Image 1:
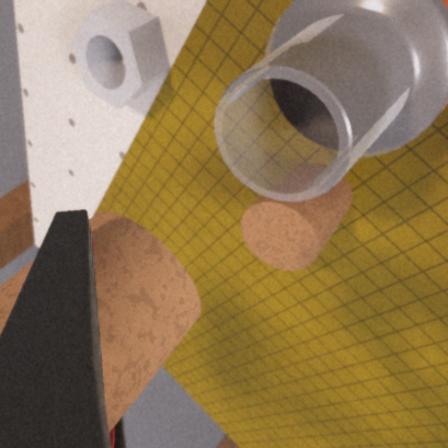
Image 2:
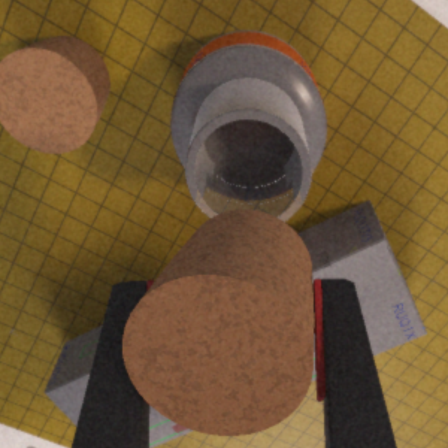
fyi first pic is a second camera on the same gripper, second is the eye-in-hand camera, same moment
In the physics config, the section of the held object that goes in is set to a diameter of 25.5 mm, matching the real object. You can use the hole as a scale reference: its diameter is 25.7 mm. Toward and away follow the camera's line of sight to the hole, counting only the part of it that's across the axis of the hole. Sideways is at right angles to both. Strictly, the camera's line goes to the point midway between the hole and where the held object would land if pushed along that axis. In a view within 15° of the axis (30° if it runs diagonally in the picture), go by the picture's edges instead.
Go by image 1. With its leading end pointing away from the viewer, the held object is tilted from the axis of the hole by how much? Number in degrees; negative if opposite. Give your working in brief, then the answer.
If it were straight, the held object would be seen about 59° from end-on
It's seen about 67° from end-on
Its tail end leans 67 - 59 = 8° away from the viewer, so its leading end points toward the viewer
Final answer: -8

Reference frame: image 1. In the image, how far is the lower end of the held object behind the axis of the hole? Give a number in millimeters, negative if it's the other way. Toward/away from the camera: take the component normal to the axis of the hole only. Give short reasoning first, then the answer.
Image 1: leading end at (142, 268), hole at (275, 140)
Image 2: leading end at (248, 271), hole at (249, 174)
Let g be the gap along the axis, d the offset away from image 1's camera, and s the offset downward in image 1
s ≈ 1.1 mm
In image 1 it looks 27.2 mm out along the axis: 0.61 g + 0.79 d - 0.01 s = 27.2
In image 2 it looks 16.8 mm out along the axis: 0.34 g - 0.5 d + 0.79 s = 16.8
Solving: g = 45.7 mm, d = -0.8 mm
Final answer: -0.8

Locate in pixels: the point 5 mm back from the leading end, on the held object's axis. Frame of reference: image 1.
(121, 289)

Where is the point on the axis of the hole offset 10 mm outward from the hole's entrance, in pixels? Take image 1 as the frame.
(250, 162)

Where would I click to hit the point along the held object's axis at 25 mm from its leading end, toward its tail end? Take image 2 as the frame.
(223, 343)

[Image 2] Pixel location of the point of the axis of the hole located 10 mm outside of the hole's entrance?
(248, 190)

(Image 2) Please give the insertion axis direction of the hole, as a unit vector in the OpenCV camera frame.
[-0.07, -0.57, 0.82]

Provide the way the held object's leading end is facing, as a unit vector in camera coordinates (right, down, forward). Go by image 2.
[0.07, -0.53, 0.85]

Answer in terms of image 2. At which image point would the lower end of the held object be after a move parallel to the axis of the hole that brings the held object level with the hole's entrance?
(249, 179)

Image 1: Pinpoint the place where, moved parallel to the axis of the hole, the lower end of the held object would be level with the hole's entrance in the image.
(281, 141)
